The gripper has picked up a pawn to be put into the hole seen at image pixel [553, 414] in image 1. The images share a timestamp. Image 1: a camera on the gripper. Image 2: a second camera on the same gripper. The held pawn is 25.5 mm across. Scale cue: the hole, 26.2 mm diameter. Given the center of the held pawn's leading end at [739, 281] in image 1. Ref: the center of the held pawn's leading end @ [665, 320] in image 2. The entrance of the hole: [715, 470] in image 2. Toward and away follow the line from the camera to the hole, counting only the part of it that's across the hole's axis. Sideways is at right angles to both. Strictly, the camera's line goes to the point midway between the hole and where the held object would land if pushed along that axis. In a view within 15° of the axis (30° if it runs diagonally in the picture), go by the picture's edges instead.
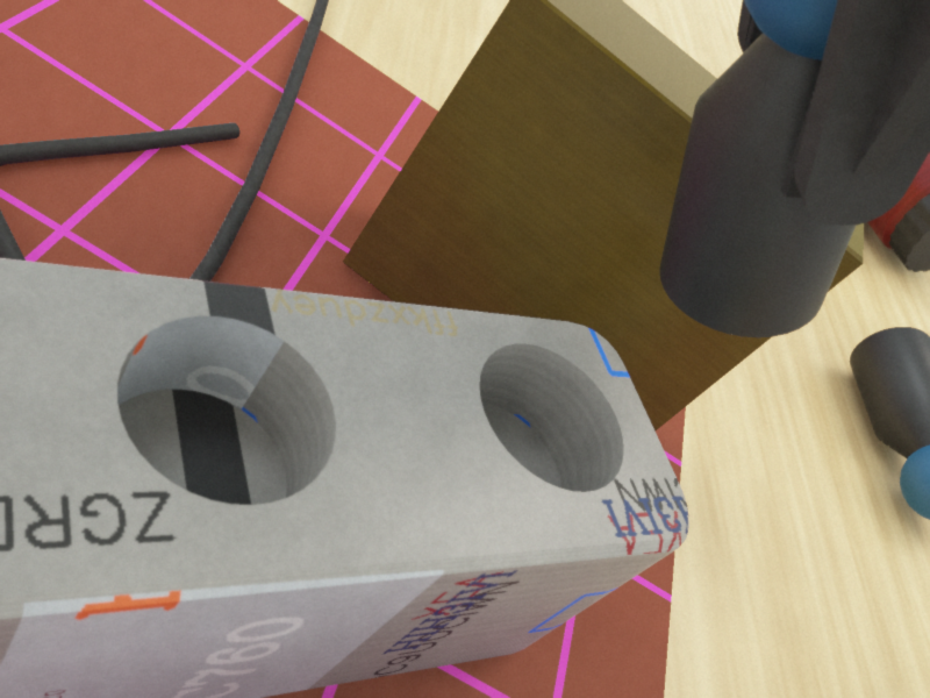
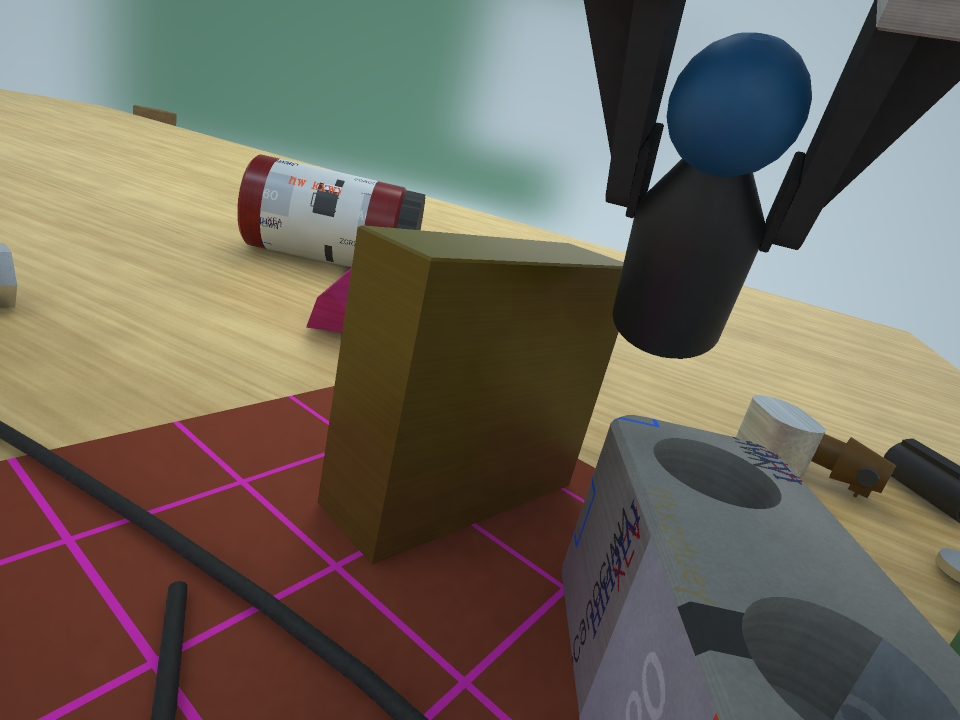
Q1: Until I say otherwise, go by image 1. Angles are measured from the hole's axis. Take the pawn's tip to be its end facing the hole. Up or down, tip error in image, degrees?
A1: Down 23°

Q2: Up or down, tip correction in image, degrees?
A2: Up 23°

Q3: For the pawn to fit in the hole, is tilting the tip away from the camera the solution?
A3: No

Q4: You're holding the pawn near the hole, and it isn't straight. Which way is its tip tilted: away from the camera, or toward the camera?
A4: away

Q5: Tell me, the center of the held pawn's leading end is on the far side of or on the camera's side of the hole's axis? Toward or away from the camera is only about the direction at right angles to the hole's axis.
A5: Far side

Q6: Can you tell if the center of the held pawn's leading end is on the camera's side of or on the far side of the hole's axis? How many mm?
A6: Far side, 29.2 mm
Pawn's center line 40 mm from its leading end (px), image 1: [814, 47]
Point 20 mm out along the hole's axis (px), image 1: [637, 336]
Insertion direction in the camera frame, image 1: [-0.50, 0.58, 0.64]
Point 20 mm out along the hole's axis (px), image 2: [751, 384]
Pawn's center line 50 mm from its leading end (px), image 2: [733, 115]
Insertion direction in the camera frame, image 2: [-0.22, 0.91, 0.34]
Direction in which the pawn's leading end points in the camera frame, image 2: [0.01, 0.67, 0.74]
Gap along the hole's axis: 22.7 mm
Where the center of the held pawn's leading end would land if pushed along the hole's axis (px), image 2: [636, 404]
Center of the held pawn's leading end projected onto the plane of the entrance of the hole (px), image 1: [648, 362]

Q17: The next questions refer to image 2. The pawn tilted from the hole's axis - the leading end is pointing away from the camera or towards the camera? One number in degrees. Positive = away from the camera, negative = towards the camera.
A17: 30
